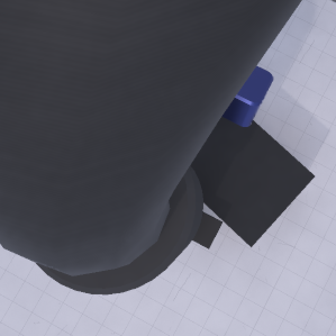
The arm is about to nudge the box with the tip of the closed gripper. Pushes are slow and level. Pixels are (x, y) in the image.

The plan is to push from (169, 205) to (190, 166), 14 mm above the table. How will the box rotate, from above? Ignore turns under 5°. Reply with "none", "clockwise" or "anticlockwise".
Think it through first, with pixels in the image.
In the image, it goes mostly up.
The center of mass is at (234, 170).
The push's line passes left of the center of mass.
Pushing up, left of the center of mass, turns it clockwise.
Answer: clockwise
